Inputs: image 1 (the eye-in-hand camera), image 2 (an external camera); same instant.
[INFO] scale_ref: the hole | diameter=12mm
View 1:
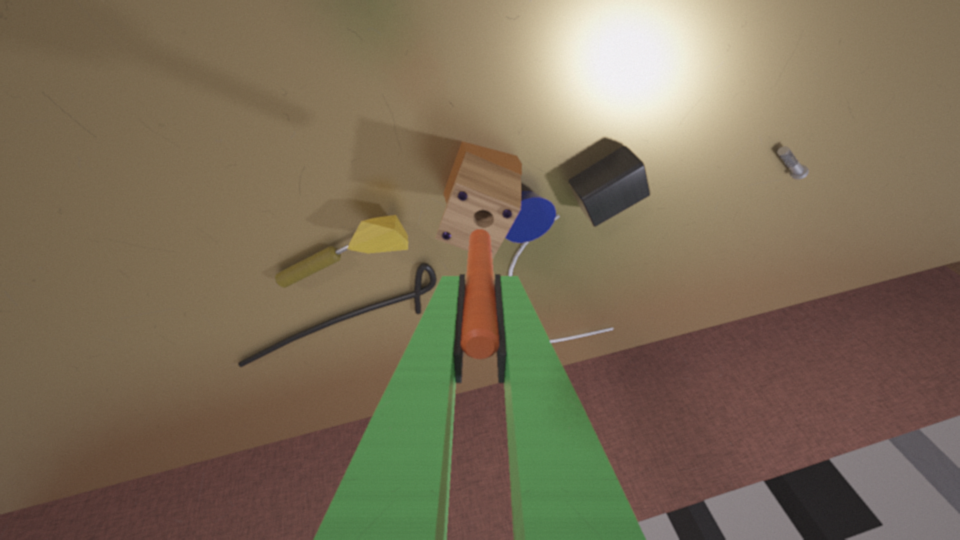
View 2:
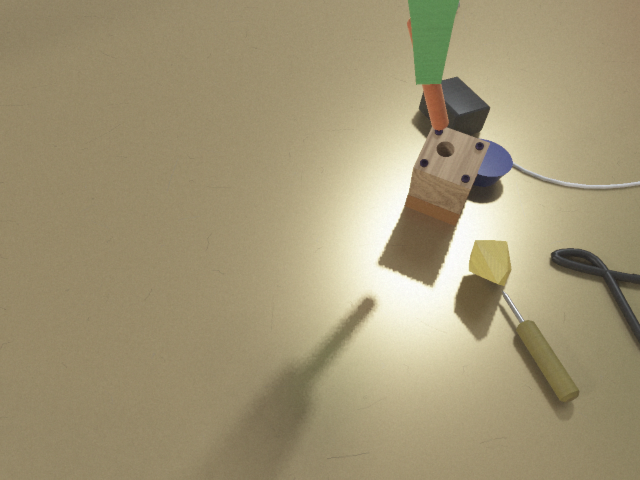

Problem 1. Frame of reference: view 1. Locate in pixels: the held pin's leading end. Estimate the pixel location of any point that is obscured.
(479, 238)
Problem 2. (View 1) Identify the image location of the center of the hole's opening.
(483, 218)
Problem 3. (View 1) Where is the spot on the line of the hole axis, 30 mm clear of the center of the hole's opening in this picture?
(477, 251)
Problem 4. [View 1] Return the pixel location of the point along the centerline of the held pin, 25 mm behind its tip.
(479, 258)
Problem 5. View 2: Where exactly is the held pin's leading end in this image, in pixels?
(440, 124)
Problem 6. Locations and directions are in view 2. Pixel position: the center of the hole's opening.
(445, 149)
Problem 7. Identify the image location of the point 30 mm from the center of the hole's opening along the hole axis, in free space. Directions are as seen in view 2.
(452, 124)
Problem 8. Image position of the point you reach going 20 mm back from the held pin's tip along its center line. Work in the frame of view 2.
(435, 103)
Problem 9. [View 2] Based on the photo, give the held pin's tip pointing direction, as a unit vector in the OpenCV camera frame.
[0.33, 0.43, 0.84]
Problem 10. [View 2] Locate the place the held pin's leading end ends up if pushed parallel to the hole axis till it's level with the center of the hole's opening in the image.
(434, 147)
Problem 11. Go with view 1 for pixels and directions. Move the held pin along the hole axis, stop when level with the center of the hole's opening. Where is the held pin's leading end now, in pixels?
(485, 208)
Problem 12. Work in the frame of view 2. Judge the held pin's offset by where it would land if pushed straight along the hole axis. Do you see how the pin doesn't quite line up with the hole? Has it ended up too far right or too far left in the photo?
It's ended up too far left.
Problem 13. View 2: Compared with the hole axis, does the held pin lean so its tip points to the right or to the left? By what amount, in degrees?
16.1° right
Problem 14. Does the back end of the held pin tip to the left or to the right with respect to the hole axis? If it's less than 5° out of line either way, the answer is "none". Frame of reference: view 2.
left
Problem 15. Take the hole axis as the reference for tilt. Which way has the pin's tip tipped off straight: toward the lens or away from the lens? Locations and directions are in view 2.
Toward the lens, by 1.9°.
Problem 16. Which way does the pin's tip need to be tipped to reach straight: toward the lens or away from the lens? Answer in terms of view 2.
Away from the lens, by 1.9°.
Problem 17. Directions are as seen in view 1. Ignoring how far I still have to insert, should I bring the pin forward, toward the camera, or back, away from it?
I should bring it back.
